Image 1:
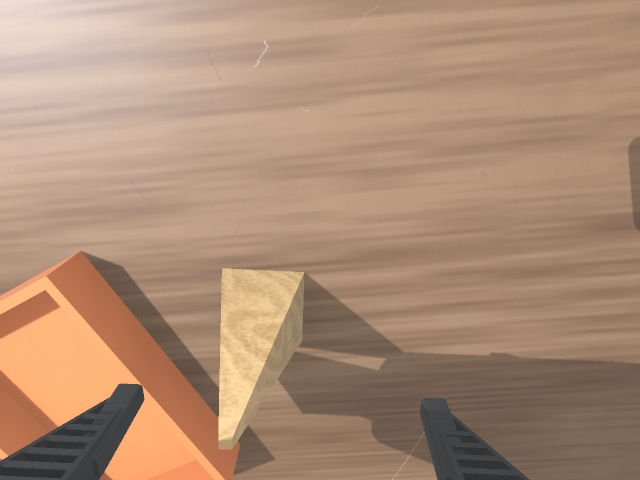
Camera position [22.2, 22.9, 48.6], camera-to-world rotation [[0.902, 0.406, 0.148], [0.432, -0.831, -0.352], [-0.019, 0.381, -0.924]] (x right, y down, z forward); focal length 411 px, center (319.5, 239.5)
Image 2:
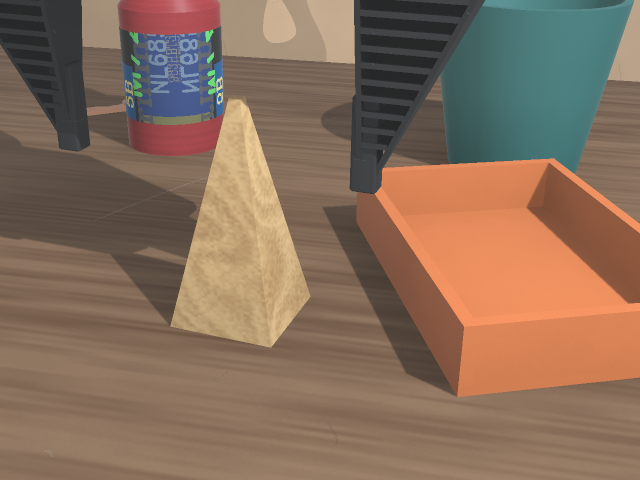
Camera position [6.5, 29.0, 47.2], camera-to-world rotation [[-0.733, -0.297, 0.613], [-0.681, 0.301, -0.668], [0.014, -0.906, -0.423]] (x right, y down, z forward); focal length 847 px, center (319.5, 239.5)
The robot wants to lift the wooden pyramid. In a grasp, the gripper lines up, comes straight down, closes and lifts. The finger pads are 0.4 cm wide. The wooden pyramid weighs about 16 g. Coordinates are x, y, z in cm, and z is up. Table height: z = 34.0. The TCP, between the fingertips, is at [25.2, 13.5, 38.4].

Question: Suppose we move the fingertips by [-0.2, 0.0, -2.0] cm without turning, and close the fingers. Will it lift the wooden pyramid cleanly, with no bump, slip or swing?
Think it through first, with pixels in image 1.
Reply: Open fingertips: [161, 350] and [404, 362]
Their height above the table: 2.3 cm
Way in: clear.
The fingers overlap it by 3.2 cm from their tips.
Width at the pads: 2.2 cm
Once gripped, the pads press on it about 15° from head-on.
Weight: about 16 g
Center of mass: [256, 332], 0.7 cm horizontally from the middle of where it's gripped
The pads can hold that.
Answer: Yes.

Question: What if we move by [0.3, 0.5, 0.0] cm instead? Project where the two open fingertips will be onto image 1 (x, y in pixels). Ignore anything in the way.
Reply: [158, 385] and [436, 398]

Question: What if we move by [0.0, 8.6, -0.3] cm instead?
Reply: [244, 146] and [593, 162]

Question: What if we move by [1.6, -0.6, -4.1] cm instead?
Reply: [217, 344] and [426, 354]

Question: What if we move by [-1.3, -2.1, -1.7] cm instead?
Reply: [112, 385] and [351, 397]
